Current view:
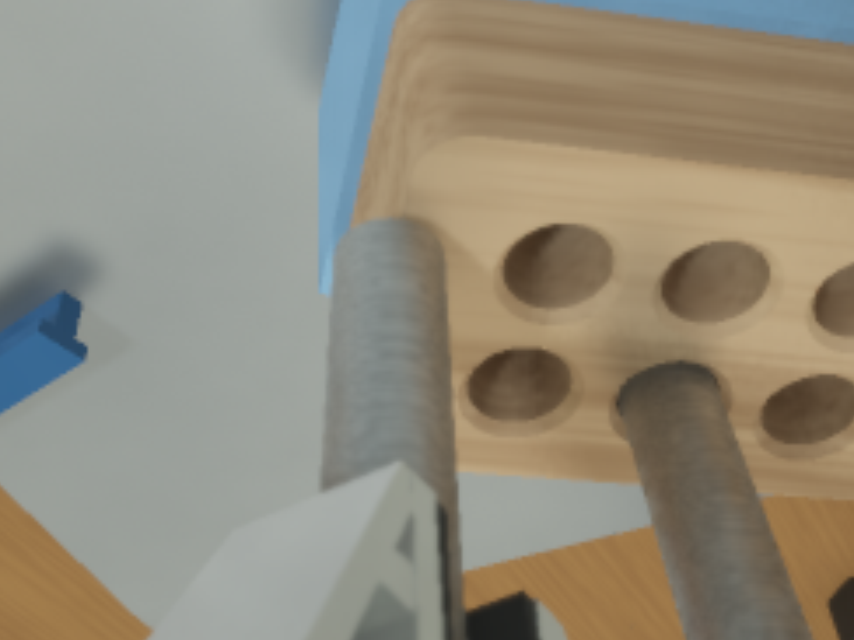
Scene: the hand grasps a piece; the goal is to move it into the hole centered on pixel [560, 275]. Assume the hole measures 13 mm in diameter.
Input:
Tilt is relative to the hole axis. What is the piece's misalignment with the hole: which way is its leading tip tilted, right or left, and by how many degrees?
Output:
Right, 4 degrees
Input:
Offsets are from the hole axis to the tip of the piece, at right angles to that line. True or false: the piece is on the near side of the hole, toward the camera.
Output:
True
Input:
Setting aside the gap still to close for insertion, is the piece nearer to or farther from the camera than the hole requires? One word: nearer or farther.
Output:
nearer
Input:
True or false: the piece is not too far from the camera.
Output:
True
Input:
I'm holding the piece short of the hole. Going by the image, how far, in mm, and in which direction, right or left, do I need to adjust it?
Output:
19 mm, right
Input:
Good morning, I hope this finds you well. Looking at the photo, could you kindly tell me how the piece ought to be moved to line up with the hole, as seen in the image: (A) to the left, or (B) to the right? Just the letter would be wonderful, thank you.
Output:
B
